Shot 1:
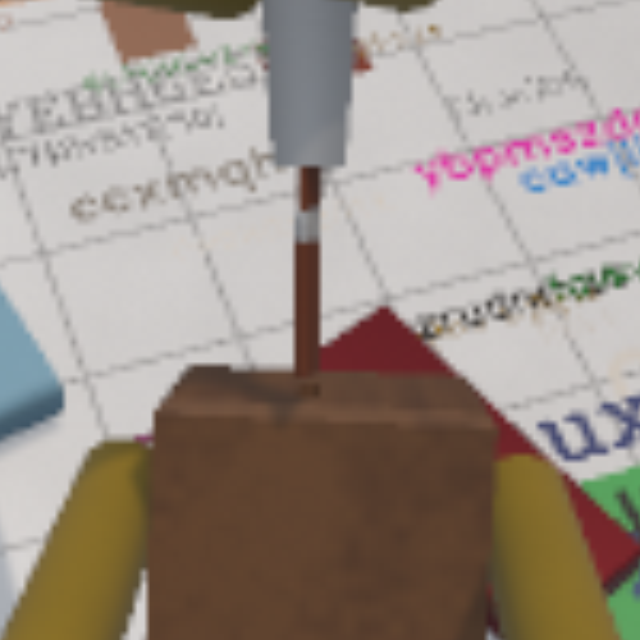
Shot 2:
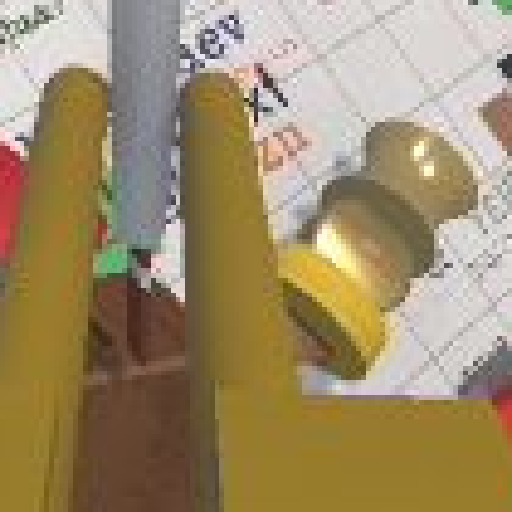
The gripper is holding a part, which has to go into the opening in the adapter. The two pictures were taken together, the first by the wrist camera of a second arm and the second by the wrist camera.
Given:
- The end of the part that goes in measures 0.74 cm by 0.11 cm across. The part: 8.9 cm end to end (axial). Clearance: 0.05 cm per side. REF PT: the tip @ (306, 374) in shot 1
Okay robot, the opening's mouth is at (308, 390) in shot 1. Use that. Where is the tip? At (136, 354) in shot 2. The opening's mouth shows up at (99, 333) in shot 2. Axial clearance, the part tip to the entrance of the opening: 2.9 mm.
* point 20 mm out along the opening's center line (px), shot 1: (317, 169)
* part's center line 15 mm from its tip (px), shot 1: (308, 195)
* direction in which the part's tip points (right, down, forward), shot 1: [-0.01, 0.99, 0.11]
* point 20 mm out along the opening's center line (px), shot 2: (107, 200)
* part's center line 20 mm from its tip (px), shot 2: (139, 213)
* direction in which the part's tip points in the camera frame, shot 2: [-0.02, 0.96, 0.27]
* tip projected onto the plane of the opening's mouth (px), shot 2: (135, 374)
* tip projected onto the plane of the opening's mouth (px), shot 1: (305, 408)
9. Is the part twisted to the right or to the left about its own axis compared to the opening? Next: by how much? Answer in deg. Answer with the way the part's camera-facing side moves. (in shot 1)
Can't tell exactly from this view: probably between 38 degrees left and 4 degrees left. A closer look or another angle would help.
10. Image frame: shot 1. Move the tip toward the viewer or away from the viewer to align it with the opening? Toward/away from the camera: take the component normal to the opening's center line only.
away
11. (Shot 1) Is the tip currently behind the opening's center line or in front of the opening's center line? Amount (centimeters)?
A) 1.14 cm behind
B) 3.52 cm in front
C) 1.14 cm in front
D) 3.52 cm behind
C
